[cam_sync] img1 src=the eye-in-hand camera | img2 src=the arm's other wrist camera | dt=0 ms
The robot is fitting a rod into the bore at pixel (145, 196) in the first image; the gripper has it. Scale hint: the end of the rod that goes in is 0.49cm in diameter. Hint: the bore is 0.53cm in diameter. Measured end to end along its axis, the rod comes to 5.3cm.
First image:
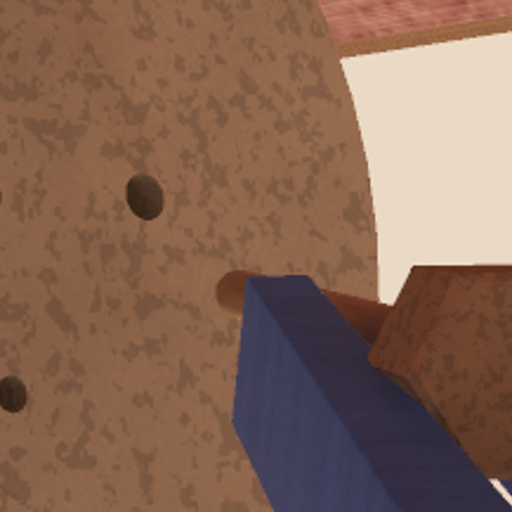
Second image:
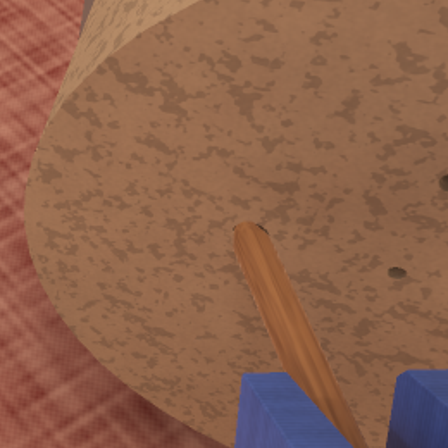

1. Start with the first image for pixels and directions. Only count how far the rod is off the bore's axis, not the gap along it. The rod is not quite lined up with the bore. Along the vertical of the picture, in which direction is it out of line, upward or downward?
Downward

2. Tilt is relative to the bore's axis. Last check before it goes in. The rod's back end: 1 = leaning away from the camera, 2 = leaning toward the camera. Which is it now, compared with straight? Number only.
2

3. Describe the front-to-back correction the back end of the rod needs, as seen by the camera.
Leaning away from the camera

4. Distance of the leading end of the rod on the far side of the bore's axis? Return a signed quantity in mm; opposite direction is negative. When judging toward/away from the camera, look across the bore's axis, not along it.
0.8

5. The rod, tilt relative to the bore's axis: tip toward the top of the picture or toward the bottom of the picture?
up
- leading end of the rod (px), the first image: (229, 291)
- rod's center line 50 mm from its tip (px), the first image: (499, 368)
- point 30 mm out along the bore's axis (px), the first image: (356, 148)
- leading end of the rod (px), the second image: (245, 229)
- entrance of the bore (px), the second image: (250, 234)
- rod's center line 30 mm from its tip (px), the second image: (326, 411)
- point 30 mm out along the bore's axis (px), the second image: (216, 406)
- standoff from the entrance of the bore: 8.6 mm
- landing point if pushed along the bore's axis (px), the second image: (254, 183)
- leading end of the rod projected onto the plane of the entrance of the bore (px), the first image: (174, 297)
